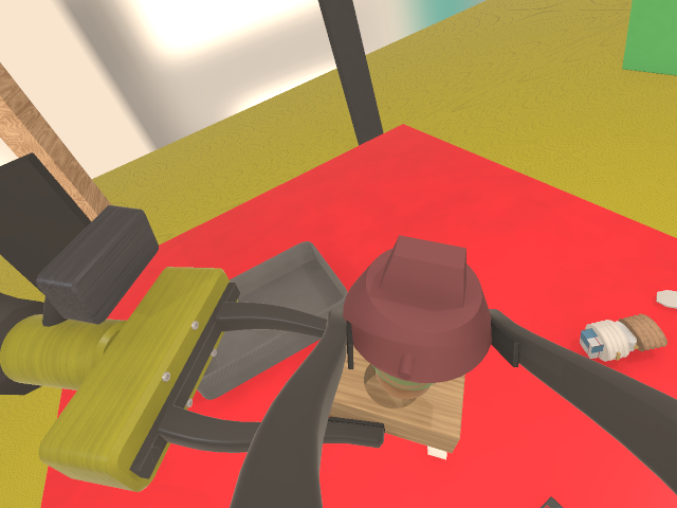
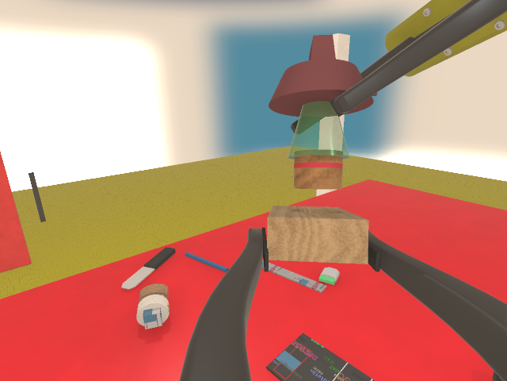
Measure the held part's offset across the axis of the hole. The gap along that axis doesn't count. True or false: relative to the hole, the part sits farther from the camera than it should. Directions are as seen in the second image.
True
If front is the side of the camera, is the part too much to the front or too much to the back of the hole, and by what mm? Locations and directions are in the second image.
Too much to the back, 5 mm.
